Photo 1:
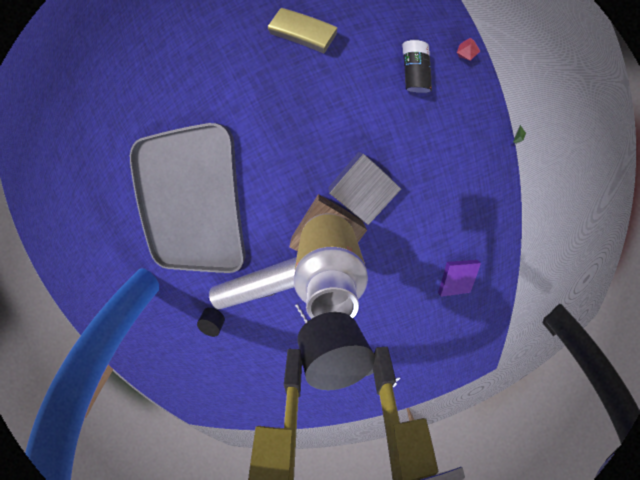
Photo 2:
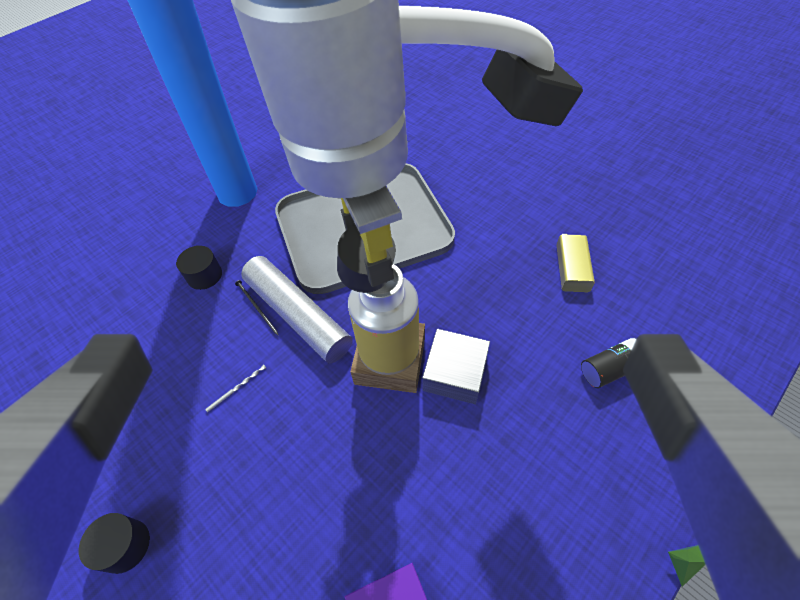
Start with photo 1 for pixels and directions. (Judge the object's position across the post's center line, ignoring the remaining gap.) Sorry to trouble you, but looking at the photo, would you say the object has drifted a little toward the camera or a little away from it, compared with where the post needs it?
away
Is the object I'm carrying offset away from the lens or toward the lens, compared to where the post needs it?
It's offset away from the lens.
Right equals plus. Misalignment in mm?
-3.4 mm
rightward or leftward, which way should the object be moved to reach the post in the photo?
rightward
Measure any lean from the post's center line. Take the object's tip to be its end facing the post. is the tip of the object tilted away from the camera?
yes
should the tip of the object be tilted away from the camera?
no
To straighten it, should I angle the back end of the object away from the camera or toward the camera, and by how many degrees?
Away from the camera, 5 degrees
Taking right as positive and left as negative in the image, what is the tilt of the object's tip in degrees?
-13°
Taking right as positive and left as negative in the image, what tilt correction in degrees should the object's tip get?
13°
